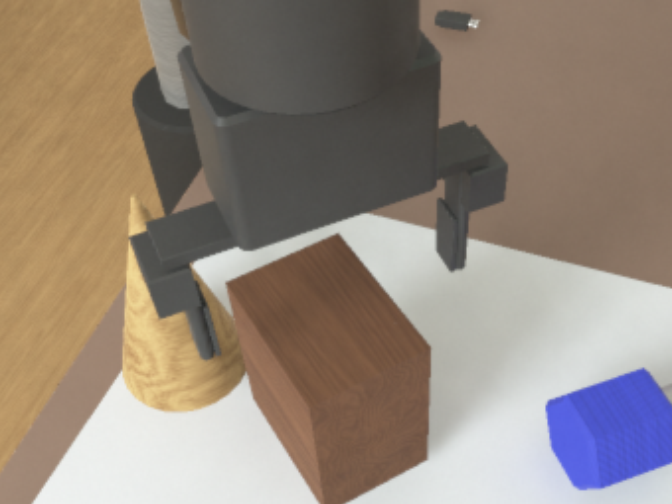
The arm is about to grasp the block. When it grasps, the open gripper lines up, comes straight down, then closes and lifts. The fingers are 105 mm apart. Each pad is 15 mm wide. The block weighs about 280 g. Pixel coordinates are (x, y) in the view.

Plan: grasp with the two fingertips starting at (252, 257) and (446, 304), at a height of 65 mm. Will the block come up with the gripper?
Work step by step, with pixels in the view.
Way in: clear.
The fingers overlap it by 30 mm from their tips.
They meet a corner or a slope.
That's too steep for friction to hold.
Answer: No
